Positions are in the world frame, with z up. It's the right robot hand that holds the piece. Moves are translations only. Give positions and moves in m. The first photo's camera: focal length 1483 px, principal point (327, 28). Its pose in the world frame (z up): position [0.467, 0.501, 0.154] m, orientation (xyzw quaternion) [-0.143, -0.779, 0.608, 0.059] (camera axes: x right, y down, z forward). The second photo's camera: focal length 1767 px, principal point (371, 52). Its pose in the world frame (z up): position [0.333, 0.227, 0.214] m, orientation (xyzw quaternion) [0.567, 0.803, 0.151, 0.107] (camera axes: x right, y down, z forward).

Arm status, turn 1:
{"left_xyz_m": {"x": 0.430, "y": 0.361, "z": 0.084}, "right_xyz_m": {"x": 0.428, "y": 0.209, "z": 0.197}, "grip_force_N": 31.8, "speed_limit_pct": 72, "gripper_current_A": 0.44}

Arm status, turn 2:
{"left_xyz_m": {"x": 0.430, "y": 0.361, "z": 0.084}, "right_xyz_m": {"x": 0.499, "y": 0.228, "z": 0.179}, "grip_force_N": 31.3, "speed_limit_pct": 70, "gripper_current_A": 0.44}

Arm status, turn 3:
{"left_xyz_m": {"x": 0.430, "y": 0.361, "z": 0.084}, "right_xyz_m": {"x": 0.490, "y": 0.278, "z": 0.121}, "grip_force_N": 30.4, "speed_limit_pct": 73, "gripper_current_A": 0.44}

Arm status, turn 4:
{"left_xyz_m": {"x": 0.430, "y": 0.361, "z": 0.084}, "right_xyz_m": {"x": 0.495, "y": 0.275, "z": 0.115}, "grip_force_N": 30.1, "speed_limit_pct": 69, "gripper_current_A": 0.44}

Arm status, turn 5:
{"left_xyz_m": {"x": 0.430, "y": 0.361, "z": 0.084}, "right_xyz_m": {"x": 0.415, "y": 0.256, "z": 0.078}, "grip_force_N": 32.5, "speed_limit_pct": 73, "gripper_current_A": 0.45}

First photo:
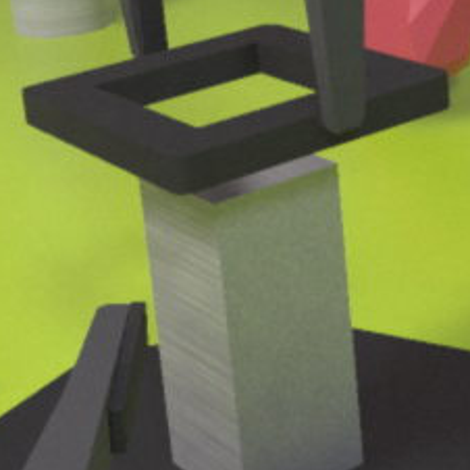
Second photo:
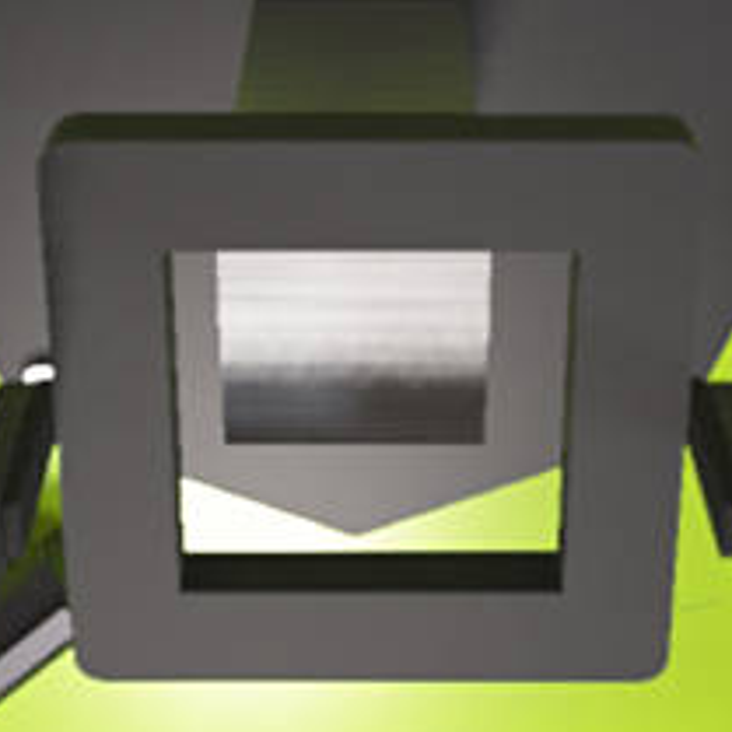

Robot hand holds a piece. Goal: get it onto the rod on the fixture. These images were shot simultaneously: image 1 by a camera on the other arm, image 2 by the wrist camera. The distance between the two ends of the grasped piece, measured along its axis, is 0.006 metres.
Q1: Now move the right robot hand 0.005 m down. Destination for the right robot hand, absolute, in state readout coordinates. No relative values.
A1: {"x": 0.415, "y": 0.256, "z": 0.073}
